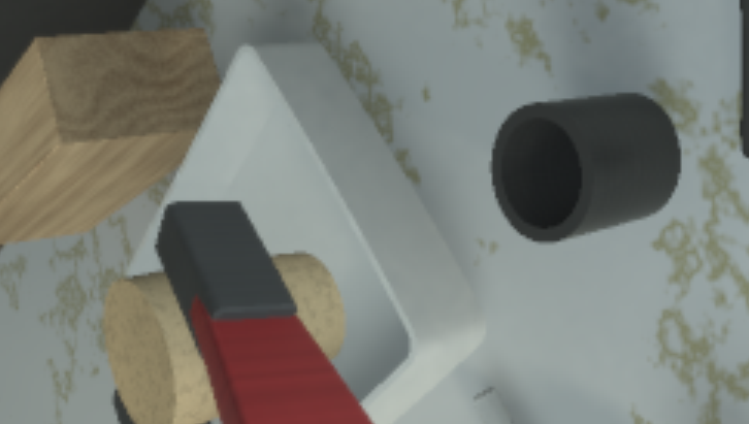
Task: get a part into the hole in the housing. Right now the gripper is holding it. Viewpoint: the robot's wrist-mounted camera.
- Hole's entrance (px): x=540, y=173
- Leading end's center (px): x=311, y=307
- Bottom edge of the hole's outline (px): x=550, y=227
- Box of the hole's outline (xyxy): [501, 118, 581, 228]
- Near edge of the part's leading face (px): x=342, y=304
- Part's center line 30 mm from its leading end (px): x=152, y=355
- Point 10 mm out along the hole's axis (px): x=512, y=178
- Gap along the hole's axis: 80.7 mm
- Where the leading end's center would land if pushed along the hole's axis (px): x=595, y=236
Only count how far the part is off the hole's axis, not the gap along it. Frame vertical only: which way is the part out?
Toward the bottom
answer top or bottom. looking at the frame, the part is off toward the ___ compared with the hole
bottom
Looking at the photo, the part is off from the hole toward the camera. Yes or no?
Yes
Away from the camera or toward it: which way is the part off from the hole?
toward
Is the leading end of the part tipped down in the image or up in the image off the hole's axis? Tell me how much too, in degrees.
Up, 4.3 deg
